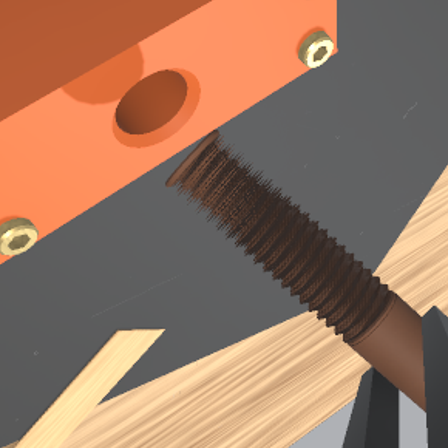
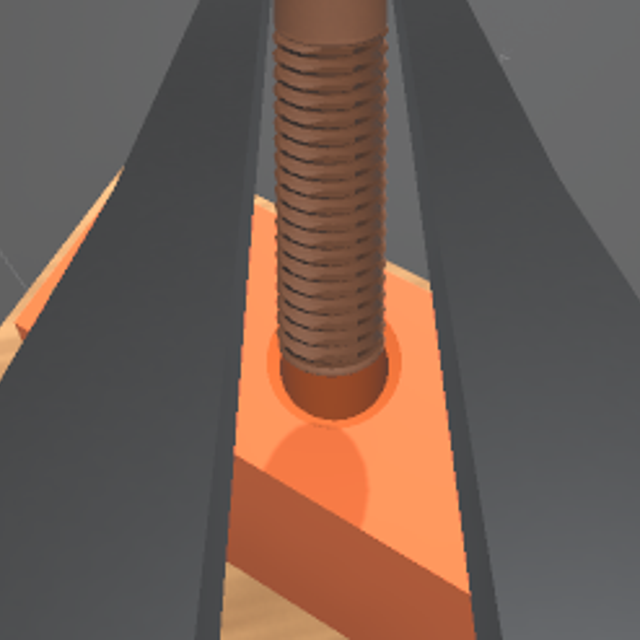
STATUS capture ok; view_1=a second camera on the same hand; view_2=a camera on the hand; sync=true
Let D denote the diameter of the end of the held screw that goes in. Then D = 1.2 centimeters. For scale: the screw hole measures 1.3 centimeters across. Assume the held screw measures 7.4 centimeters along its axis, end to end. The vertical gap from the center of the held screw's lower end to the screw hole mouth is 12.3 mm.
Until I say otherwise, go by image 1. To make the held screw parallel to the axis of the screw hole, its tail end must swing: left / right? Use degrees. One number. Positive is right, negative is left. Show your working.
Tip at (189, 156)
30 mm back along its center line: (335, 286)
If it were straight, that would be at (313, 300)
The difference has a component of 27.0 px right
At about 6.61 px/mm, that's 27.0 / 6.61 = 4.1 mm
Its tail end leans asin(4.1 / 30) = 8° that way, so its tip points left
Answer: -8

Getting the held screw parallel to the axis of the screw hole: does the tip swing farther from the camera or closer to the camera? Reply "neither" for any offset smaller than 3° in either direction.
farther

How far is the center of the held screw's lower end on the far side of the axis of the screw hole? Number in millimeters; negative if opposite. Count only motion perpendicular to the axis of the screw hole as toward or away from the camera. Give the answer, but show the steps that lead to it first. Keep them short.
Image 1: tip at (189, 156), screw hole at (157, 109)
Image 2: tip at (331, 344), screw hole at (334, 359)
Let g be the gap along the axis, d the offset away from image 1's camera, and s the offset to the right in image 1
s ≈ -0.9 mm
In image 1 it looks 7.9 mm out along the axis: 0.81 g + 0.58 d = 7.9
In image 2 it looks 1.5 mm out along the axis: 0.4 g + 0.87 d + 0.29 s = 1.5
Solving: g = 12.4 mm, d = -3.7 mm
Answer: -3.7

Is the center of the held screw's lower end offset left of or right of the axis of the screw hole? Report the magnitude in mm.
0.9 mm left

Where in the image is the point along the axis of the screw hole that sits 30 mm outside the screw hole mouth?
(272, 242)

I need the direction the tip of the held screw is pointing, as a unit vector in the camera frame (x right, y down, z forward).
[-0.71, -0.65, -0.28]

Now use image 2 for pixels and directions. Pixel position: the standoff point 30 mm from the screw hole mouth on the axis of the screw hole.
(330, 231)

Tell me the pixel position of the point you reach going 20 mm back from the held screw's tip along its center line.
(330, 179)

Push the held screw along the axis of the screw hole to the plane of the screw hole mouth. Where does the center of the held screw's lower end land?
(332, 391)

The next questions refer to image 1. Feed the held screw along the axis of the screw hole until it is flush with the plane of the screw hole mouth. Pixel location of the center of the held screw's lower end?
(143, 101)
